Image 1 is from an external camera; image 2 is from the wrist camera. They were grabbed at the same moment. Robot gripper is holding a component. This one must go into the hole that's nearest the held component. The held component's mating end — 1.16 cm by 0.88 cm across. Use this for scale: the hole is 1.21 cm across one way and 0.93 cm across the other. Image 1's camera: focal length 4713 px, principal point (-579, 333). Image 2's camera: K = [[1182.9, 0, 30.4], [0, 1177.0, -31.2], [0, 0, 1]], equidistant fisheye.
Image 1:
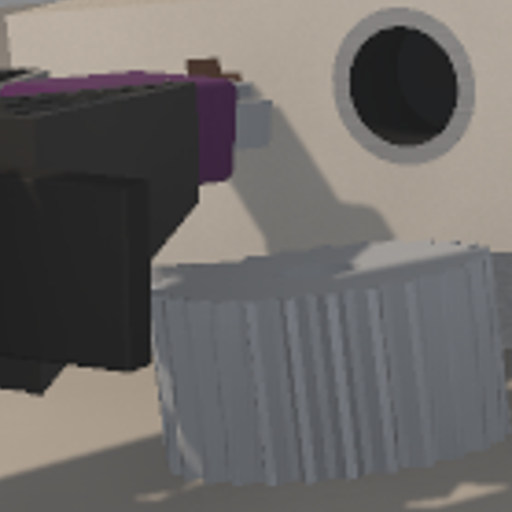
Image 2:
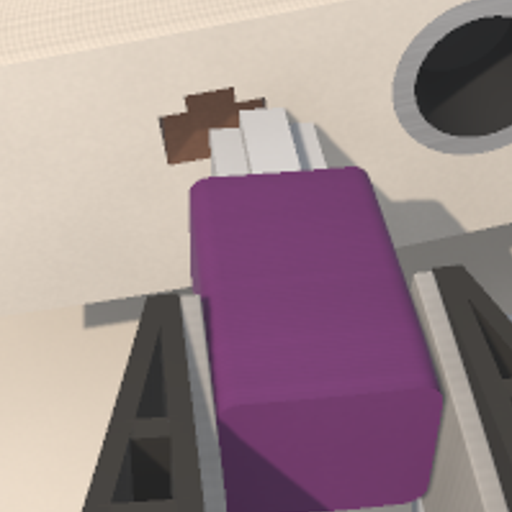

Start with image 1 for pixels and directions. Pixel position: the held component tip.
(235, 119)
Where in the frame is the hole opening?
(207, 98)
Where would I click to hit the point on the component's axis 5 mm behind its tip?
(217, 121)
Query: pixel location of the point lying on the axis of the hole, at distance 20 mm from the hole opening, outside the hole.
(134, 121)
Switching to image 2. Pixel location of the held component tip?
(261, 149)
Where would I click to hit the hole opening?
(216, 132)
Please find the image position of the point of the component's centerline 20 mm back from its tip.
(284, 256)
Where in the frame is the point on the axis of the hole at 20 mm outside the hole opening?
(237, 253)
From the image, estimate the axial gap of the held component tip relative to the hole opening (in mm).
1 mm
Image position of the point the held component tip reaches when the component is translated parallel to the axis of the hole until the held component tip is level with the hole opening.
(260, 145)
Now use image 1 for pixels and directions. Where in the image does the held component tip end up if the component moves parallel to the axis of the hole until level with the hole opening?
(238, 118)
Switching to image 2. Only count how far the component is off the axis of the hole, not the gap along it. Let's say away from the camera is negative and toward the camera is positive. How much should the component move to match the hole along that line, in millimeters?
+3 mm
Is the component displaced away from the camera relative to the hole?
Yes
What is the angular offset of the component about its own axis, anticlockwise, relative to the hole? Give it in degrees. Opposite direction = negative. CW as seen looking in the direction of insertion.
-8
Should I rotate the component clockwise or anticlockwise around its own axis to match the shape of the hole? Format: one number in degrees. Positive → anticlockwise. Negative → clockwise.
8
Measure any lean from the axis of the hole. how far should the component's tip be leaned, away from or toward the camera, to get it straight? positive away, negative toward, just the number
-6°
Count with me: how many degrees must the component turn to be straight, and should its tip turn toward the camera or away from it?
6 degrees, toward the camera.
